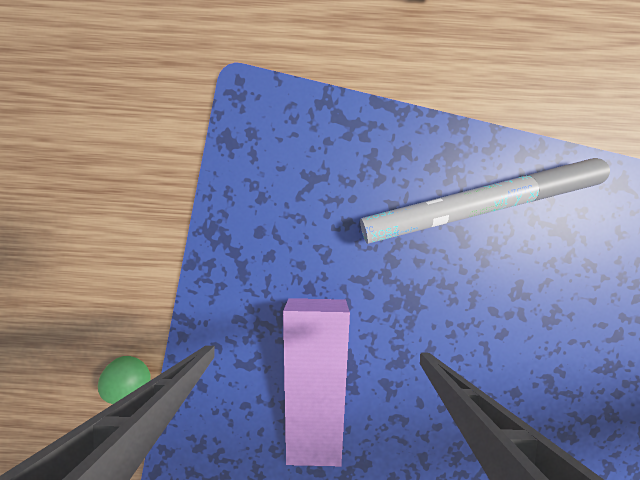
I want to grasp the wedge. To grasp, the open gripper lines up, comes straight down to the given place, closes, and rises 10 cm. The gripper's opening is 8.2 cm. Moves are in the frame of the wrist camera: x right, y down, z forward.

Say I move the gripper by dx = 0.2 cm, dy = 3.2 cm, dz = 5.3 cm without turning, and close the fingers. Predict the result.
It's held firmly, and lifts cleanly.

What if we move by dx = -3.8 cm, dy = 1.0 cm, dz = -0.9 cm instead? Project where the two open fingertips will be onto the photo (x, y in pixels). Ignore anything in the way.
(100, 391) and (325, 398)

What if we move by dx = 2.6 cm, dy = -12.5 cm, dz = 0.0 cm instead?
(279, 37) and (485, 43)

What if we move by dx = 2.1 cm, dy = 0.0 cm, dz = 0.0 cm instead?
(266, 351) and (472, 358)

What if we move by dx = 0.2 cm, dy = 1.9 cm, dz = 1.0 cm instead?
(228, 383) and (415, 389)
